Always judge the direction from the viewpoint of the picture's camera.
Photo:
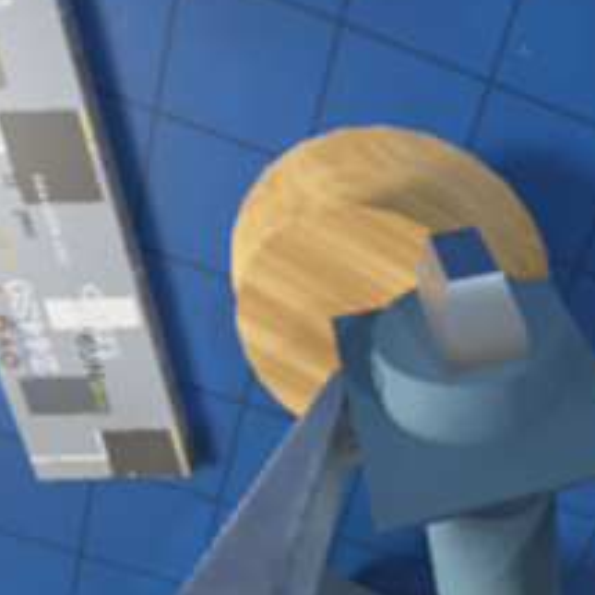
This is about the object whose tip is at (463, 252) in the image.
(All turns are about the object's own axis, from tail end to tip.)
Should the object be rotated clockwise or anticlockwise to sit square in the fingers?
Clockwise
